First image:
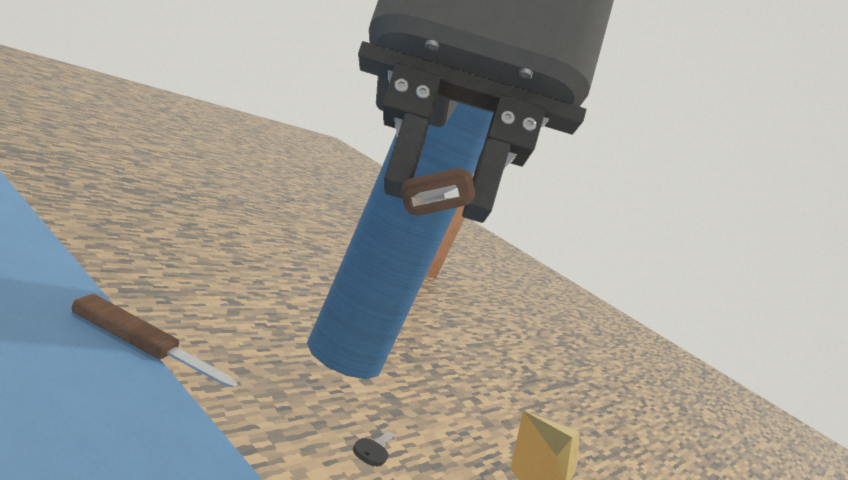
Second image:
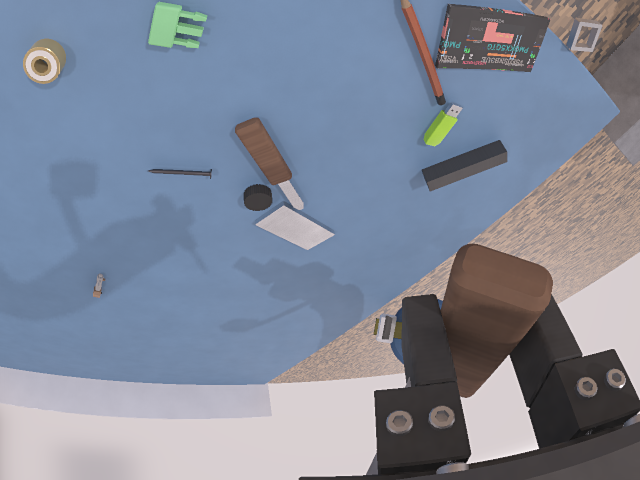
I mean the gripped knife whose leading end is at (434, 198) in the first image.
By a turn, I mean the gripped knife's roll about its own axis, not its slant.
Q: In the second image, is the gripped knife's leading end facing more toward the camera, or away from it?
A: away
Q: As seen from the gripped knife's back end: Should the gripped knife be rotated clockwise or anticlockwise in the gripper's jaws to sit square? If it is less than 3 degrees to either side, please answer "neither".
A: anticlockwise
